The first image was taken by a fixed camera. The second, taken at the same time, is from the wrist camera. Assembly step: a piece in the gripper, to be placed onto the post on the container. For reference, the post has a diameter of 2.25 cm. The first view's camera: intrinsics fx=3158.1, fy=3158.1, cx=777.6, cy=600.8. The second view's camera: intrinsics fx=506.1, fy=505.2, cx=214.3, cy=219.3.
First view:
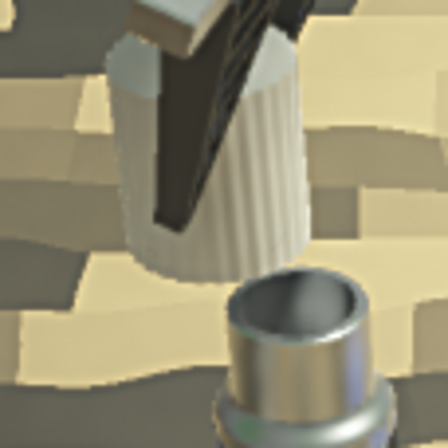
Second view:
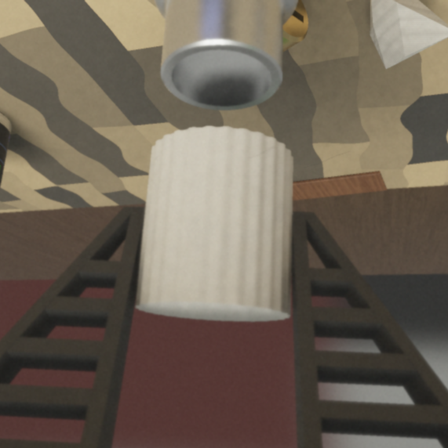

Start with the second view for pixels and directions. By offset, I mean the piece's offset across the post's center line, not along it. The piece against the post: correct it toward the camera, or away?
toward the camera
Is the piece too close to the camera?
No.
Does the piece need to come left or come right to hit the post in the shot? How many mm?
Left, 0.8 mm
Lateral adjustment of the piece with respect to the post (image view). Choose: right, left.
Left
